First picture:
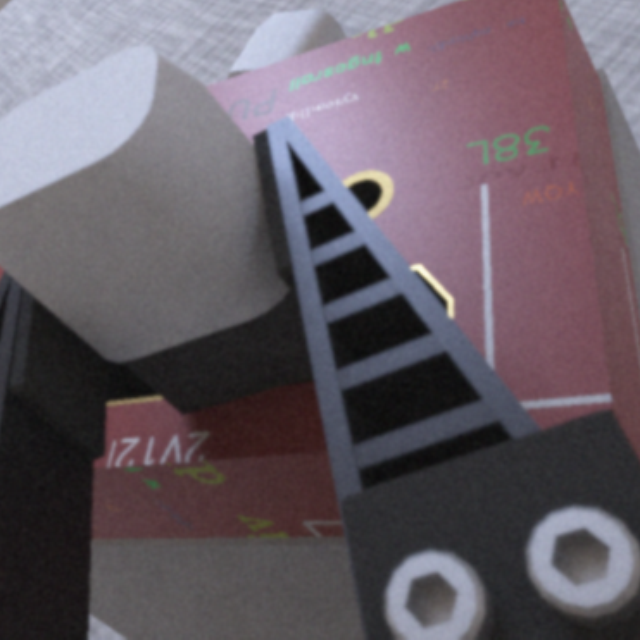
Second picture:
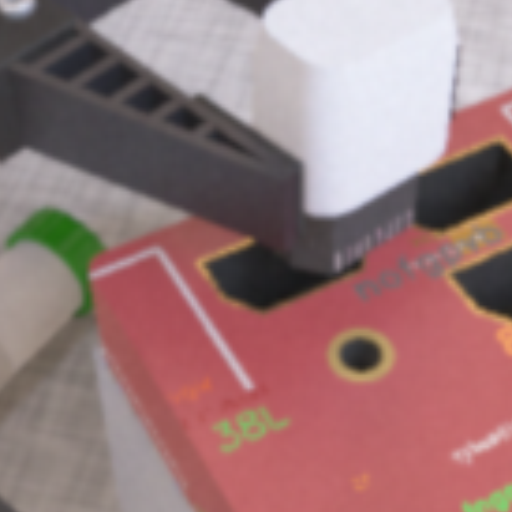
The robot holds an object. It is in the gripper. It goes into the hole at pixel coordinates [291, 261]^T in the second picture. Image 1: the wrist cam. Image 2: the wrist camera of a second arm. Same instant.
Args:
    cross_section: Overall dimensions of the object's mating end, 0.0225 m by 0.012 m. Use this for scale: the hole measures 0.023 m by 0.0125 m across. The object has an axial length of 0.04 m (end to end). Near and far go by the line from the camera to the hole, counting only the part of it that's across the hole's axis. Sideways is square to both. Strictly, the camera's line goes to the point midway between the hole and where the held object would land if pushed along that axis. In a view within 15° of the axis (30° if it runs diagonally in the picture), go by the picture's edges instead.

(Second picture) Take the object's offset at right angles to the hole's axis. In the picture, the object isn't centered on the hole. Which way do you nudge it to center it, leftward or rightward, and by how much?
Leftward, 8 mm
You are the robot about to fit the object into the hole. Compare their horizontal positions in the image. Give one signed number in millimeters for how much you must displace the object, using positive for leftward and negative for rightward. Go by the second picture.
+8 mm
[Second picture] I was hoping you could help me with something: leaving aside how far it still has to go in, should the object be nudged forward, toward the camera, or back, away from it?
forward
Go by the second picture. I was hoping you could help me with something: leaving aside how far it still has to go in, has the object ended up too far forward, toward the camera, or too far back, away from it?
back
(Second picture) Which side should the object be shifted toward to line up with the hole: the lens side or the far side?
the lens side
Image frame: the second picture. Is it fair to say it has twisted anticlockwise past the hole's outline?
Yes
